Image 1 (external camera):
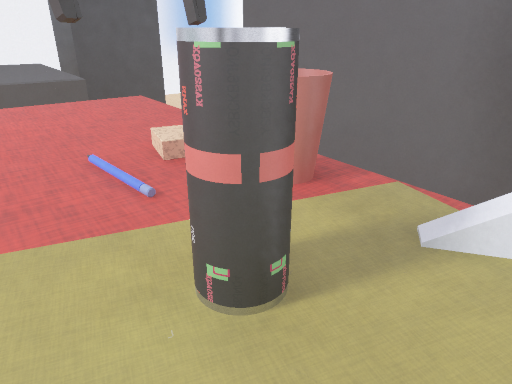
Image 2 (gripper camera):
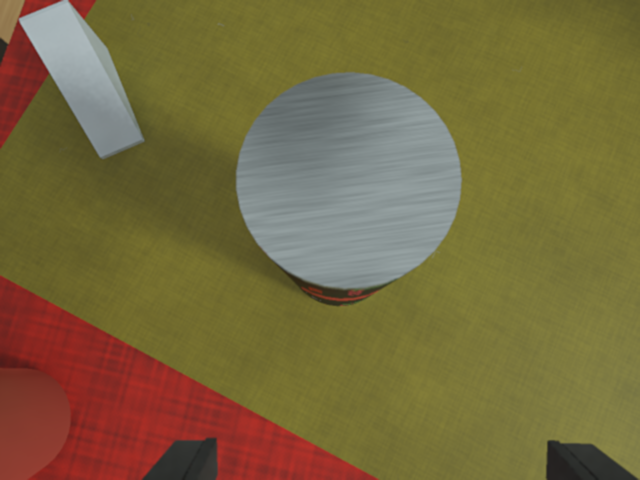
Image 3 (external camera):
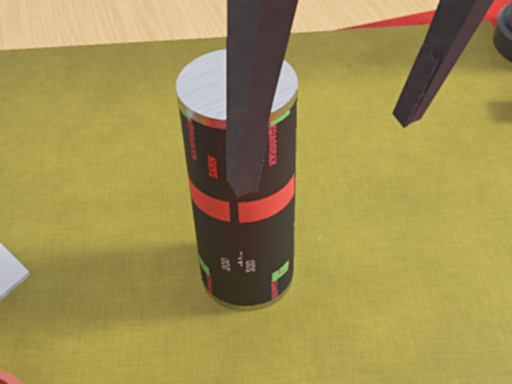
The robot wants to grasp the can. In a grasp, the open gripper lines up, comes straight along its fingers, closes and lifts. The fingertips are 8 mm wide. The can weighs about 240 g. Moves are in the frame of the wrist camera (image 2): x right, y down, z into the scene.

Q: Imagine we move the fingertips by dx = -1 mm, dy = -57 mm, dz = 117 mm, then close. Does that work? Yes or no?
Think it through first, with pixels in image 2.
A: Open fingertips: (273, 212) and (418, 212)
Their height above the table: 32 mm
Way in: clear.
The fingers overlap it by 106 mm from their tips.
Width at the pads: 52 mm
Once gripped, the pads press on it about 5° from head-on.
Weight: about 240 g
Center of mass: (341, 231)
The pads can hold that.
Answer: Yes
